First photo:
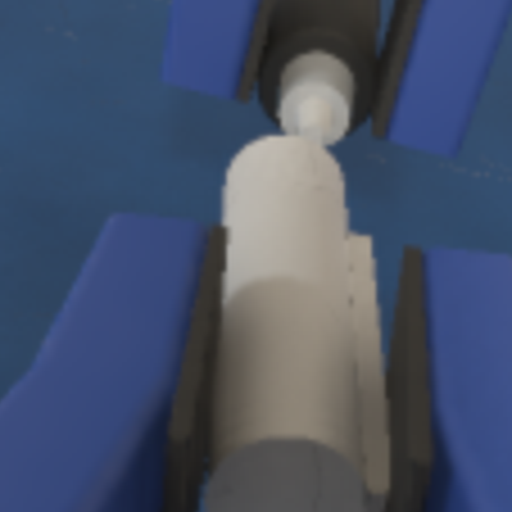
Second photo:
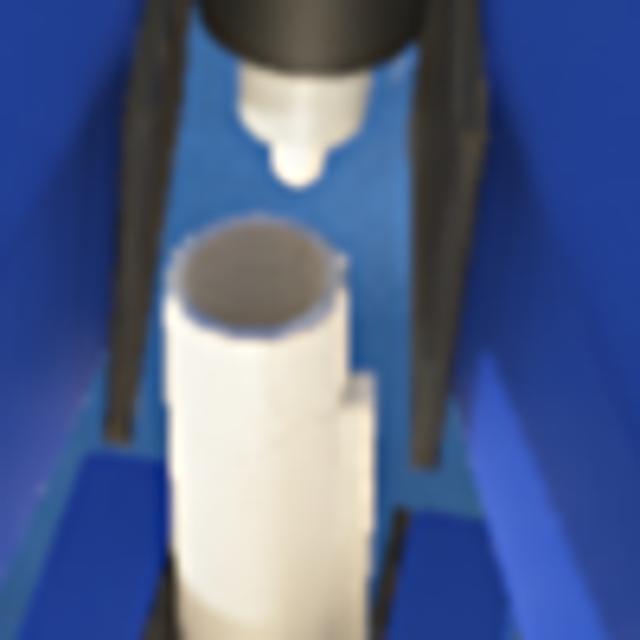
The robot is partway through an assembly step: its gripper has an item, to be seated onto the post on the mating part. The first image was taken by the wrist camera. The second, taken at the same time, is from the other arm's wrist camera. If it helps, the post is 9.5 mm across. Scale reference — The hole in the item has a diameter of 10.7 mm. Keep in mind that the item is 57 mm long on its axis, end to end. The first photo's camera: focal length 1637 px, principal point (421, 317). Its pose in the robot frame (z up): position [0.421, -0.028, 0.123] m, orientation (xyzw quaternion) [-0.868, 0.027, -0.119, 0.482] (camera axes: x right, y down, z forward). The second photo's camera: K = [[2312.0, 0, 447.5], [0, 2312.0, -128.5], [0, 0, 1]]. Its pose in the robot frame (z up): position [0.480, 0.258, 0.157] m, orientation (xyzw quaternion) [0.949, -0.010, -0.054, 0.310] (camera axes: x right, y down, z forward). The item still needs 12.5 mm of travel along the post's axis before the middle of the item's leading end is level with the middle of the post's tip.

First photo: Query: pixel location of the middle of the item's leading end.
(284, 187)
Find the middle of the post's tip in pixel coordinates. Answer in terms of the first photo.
(312, 135)
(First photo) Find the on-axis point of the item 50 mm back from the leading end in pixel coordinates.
(285, 448)
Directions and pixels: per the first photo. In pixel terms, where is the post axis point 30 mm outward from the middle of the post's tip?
(301, 257)
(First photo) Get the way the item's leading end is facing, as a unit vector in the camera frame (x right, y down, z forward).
[-0.07, -0.52, 0.85]
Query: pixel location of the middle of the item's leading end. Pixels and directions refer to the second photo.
(256, 276)
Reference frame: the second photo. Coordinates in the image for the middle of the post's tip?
(297, 167)
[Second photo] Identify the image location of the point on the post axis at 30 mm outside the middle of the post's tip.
(275, 449)
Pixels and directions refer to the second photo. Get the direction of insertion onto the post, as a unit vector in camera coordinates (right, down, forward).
[0.10, -0.80, -0.59]
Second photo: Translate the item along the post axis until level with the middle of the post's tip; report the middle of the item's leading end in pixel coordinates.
(265, 151)
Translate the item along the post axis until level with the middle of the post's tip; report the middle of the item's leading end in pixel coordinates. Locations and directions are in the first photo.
(290, 140)
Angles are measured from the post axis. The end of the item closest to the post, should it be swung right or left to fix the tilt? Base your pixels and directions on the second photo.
It should be swung right.
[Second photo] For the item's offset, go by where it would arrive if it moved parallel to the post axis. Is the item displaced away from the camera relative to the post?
Yes
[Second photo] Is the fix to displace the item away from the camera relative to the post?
No
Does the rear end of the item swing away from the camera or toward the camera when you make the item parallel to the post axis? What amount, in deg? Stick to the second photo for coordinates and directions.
0 degrees
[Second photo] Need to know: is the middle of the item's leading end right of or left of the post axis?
Left
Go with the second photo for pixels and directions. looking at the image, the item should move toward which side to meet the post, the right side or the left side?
the right side
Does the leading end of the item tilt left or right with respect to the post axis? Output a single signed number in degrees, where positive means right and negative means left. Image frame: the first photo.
-3
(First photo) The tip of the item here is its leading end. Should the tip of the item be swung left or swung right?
It should be swung right.
